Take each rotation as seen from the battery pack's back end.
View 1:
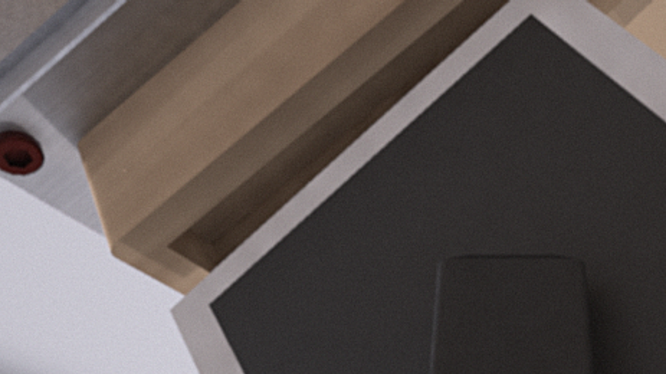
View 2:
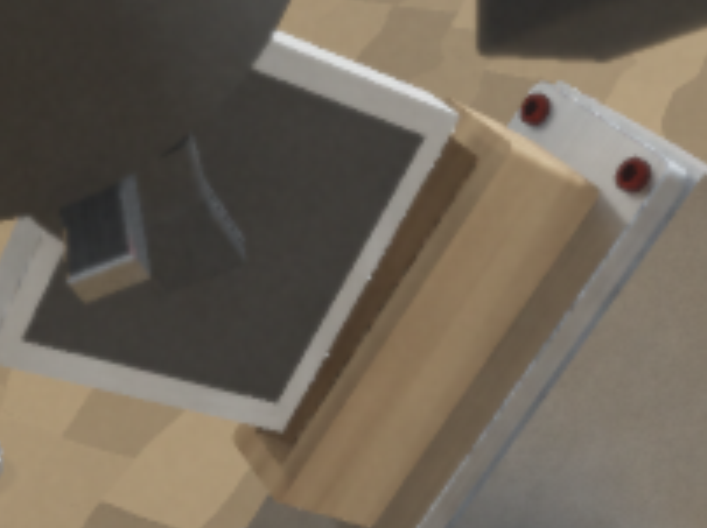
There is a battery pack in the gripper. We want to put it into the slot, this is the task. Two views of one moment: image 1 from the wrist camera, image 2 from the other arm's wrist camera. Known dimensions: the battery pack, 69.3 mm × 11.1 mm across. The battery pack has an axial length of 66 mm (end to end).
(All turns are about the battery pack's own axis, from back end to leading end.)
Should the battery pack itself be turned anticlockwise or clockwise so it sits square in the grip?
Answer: clockwise
